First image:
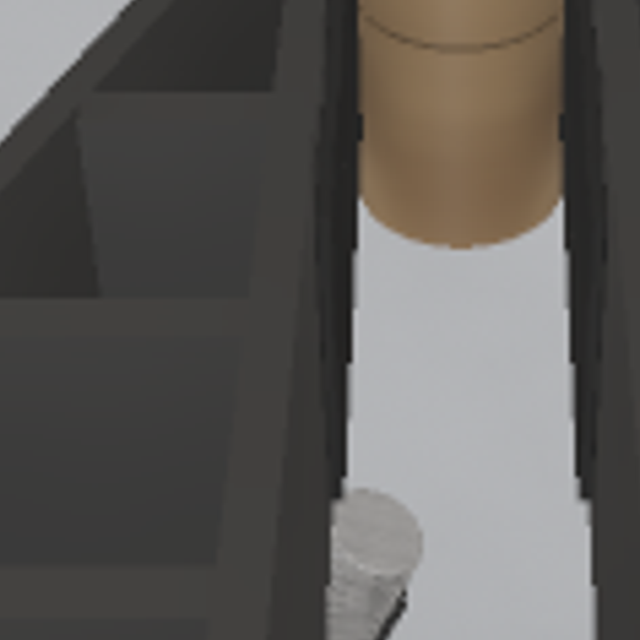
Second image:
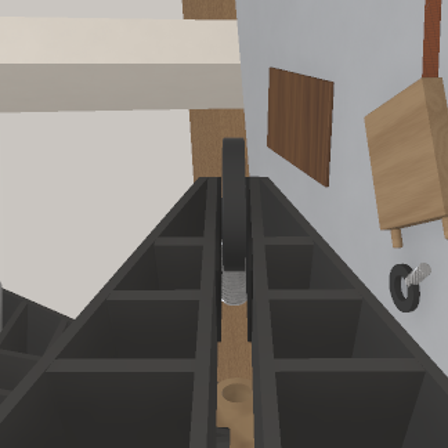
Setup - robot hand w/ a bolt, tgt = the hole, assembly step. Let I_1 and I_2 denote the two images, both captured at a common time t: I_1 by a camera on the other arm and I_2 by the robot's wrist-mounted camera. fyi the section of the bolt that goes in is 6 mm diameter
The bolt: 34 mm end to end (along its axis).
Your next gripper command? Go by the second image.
Tilt the bolt's back end 22° away from the camera, pivoting on its tip. Shift the bolt 4.7 mm away from the camera. Then slide it straight in.
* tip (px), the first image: (376, 529)
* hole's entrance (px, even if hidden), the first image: (461, 178)
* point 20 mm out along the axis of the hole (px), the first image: (461, 460)
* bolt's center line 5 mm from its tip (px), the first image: (344, 586)
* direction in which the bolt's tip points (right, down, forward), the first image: [0.38, -0.80, -0.46]
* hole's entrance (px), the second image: (237, 392)
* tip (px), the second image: (234, 294)
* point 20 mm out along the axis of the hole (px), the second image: (235, 306)
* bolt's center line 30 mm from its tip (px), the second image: (233, 170)
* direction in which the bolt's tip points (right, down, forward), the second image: [0.01, 0.81, 0.58]
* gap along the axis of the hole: 25.0 mm
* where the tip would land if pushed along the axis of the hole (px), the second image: (236, 407)
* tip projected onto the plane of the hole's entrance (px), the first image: (367, 182)
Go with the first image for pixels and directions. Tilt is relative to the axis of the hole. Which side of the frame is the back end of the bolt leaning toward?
Left
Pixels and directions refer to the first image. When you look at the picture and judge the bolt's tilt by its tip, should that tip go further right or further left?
The tip should go further left.
